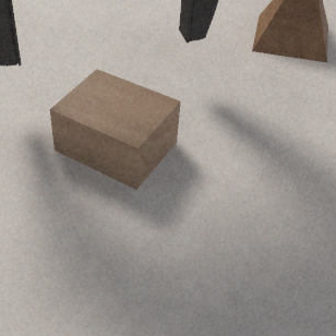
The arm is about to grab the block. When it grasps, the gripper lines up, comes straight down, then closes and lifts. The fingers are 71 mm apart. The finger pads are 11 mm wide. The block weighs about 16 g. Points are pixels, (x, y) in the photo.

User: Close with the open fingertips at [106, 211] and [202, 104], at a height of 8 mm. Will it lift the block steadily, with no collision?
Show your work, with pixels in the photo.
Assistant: Way in: clear.
The fingers overlap it by 14 mm from their tips.
Width at the pads: 31 mm
Once gripped, the pads press on it head-on.
Weight: about 16 g
Center of mass: [115, 126], 19 mm horizontally from the middle of where it's gripped
The pads can hold that.
Answer: Yes.
